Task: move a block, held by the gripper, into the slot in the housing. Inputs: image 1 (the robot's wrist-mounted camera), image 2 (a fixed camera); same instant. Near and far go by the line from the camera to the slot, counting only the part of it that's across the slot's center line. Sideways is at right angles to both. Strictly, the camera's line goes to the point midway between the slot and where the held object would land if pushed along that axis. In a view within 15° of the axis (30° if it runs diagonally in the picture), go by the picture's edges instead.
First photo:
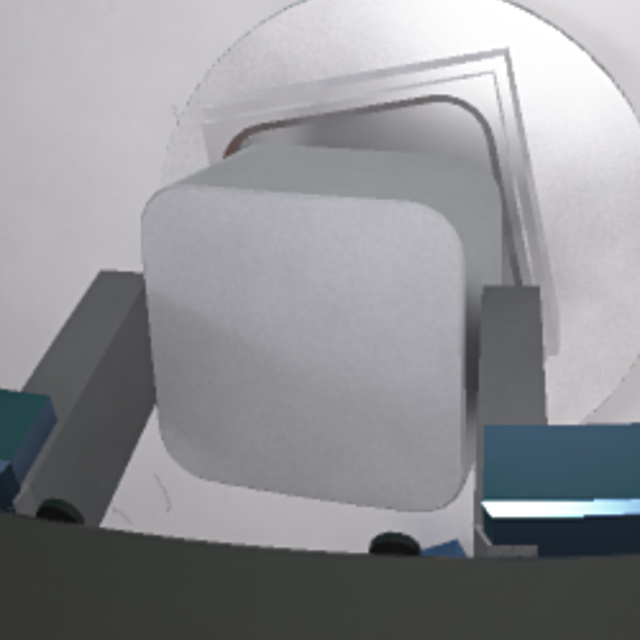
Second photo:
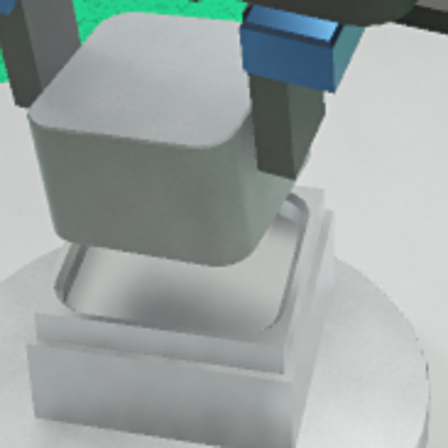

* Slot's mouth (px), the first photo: (372, 246)
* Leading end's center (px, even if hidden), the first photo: (361, 286)
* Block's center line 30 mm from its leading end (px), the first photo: (298, 355)
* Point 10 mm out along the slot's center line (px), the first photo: (361, 262)
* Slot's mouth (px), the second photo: (184, 248)
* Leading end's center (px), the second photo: (183, 190)
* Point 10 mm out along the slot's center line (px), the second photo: (182, 213)
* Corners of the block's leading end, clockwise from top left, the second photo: (133, 120), (317, 144), (240, 271), (45, 238)
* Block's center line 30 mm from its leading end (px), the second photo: (161, 76)
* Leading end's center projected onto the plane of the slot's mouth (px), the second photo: (186, 254)
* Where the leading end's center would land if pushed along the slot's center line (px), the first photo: (379, 255)

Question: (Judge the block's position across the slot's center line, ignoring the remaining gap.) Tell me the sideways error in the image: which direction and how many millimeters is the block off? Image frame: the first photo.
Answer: Right, 2.0 mm

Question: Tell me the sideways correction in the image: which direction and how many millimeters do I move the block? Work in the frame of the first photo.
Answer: Left, 2.0 mm

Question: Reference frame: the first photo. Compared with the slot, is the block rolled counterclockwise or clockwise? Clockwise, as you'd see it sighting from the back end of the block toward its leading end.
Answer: Clockwise

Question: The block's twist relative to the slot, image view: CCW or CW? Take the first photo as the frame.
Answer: CW

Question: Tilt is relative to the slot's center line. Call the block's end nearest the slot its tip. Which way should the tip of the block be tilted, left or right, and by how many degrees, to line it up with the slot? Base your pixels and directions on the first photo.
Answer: Left, 5 degrees

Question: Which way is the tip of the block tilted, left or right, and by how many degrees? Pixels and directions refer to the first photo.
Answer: Right, 5 degrees

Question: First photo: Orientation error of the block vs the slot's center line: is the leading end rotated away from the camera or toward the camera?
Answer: Toward

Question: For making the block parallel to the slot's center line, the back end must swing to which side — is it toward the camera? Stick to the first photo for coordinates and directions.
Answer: Yes

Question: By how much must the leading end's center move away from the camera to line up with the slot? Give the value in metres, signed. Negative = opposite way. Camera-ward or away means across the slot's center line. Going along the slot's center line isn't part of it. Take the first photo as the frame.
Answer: -0.0007
